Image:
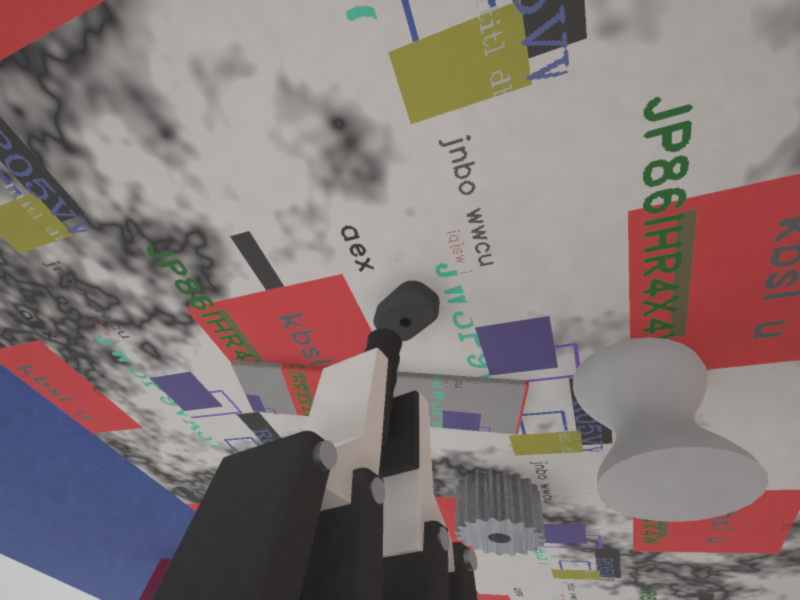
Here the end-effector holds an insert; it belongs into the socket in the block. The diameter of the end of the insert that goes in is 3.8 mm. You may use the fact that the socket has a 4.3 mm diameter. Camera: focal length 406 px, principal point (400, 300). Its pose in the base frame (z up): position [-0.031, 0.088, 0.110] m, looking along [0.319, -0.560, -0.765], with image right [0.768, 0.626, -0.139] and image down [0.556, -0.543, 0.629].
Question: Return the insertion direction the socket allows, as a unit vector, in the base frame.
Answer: [0.00, 0.00, -1.00]
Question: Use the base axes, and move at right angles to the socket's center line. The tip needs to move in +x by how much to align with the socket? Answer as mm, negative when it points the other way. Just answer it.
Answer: 4.1
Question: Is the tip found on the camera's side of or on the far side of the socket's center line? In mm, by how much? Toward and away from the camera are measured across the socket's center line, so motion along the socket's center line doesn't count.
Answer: Far side, 1.5 mm
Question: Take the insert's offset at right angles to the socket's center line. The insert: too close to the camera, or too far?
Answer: Too far
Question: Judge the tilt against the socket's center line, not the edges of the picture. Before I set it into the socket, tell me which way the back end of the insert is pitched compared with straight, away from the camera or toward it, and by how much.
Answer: Toward the camera by 5°
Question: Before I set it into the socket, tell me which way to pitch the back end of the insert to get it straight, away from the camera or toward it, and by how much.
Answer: Away from the camera by 5°
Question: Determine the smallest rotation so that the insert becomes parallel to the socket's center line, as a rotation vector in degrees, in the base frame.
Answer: [5, 2, 0]
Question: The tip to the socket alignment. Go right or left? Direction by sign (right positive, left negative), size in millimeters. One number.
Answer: 5.6
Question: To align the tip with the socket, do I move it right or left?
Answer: Right
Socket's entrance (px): (405, 322)
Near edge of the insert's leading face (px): (387, 328)
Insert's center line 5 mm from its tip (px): (384, 342)
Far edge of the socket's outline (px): (404, 327)
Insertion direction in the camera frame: [0.14, -0.63, 0.76]
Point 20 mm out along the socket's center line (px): (397, 366)
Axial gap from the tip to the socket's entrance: 5.1 mm
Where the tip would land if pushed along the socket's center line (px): (389, 322)
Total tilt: 5°
